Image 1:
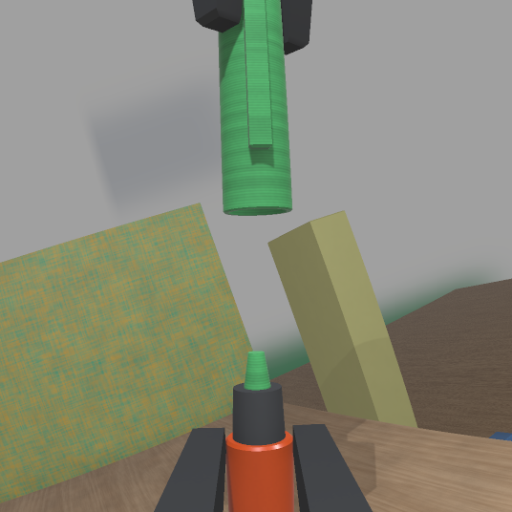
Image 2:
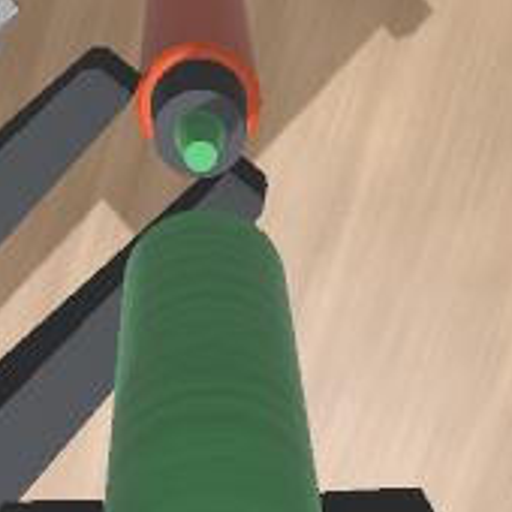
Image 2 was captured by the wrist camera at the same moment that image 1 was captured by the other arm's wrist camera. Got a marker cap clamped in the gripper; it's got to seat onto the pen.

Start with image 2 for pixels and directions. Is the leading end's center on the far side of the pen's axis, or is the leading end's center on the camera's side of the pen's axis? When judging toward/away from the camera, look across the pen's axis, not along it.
Far side
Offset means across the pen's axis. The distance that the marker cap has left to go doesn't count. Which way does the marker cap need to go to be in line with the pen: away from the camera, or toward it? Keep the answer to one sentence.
It needs to go toward the camera.
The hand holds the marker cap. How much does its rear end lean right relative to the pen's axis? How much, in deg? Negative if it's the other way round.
0
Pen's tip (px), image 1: (256, 352)
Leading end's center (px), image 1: (257, 212)
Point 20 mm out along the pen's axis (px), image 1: (252, 253)
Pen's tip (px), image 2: (200, 156)
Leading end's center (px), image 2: (204, 282)
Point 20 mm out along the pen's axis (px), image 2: (203, 227)
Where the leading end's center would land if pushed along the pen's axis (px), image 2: (201, 174)
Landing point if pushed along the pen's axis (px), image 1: (262, 353)
